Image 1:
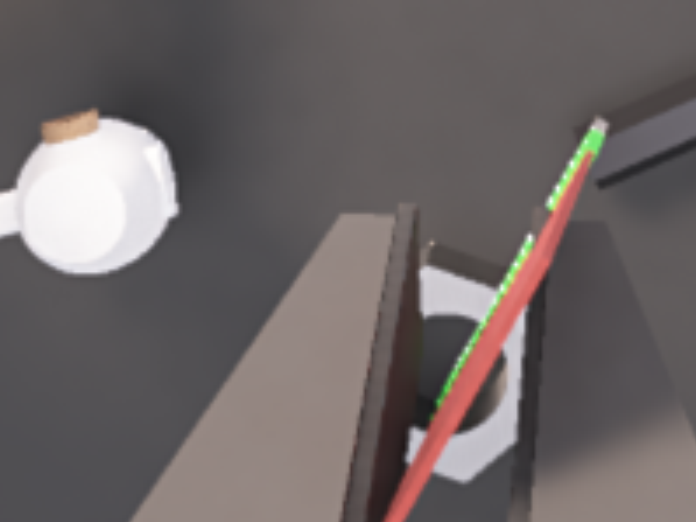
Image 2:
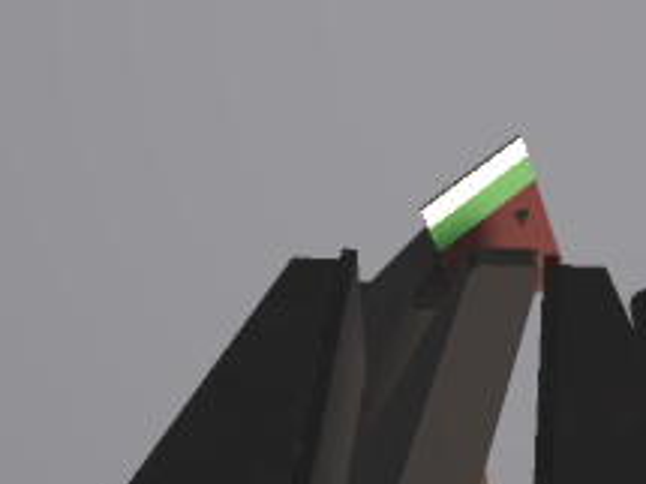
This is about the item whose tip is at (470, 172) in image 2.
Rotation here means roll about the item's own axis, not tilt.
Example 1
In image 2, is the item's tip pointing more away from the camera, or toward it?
toward
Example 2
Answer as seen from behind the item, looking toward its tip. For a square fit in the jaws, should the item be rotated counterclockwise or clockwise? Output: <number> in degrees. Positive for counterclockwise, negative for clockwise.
28
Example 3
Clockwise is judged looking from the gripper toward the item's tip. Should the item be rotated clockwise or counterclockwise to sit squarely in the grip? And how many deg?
28 deg counterclockwise
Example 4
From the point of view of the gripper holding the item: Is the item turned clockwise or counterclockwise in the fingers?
clockwise
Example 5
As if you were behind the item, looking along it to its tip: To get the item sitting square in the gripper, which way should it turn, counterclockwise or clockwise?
counterclockwise
